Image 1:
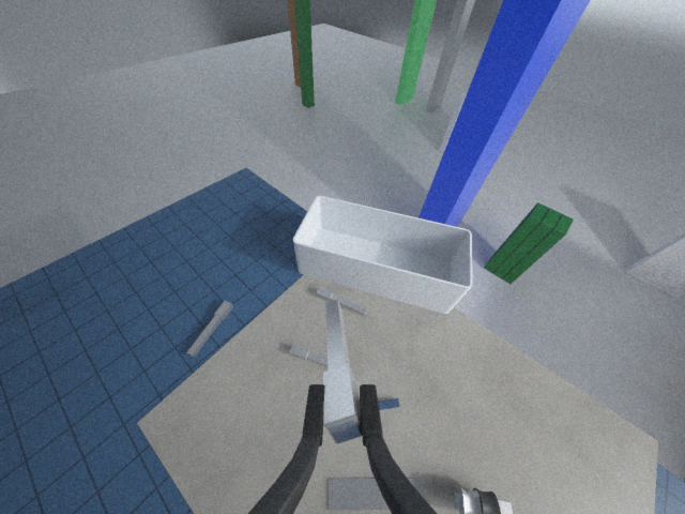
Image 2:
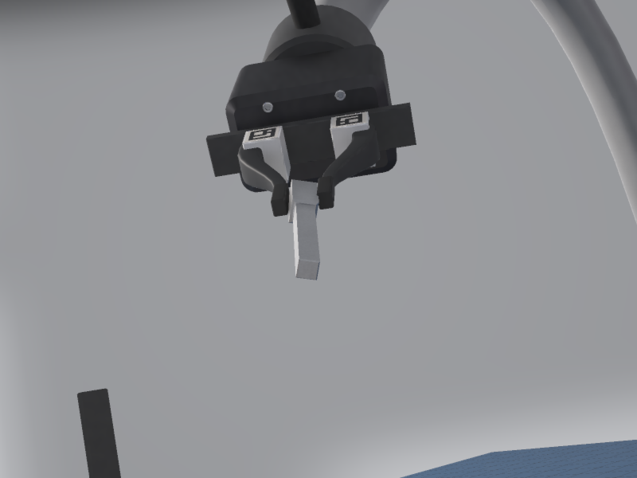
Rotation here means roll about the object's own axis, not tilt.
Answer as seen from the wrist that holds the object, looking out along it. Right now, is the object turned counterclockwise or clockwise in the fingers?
Counterclockwise
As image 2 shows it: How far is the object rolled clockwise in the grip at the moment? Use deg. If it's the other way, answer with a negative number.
20
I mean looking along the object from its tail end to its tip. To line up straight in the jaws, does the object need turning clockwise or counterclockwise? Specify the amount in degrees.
Clockwise, 20°
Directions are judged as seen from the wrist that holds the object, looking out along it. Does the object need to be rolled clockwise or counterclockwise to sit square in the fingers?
Clockwise
